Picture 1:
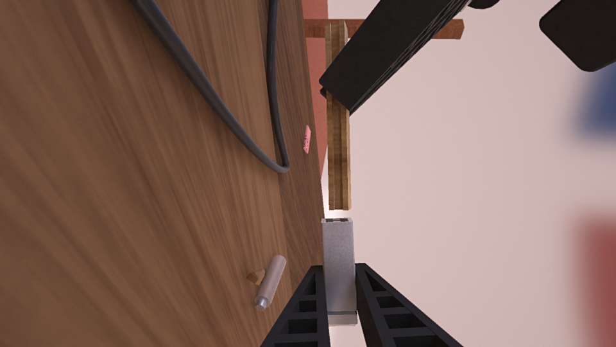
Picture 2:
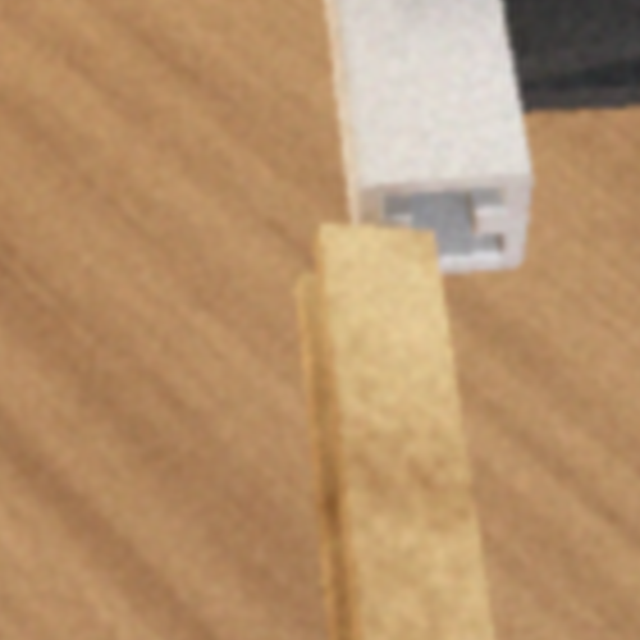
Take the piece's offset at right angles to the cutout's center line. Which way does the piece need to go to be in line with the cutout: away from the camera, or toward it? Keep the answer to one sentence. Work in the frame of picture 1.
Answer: It needs to go toward the camera.

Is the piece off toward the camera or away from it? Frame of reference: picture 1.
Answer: away

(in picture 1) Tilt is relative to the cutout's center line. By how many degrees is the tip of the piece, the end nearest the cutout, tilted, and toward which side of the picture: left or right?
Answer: 2° to the left

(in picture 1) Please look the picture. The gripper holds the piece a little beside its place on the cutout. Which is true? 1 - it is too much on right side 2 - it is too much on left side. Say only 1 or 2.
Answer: 1

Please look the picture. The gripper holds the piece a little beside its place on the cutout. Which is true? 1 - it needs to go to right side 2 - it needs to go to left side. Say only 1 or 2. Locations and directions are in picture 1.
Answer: 2
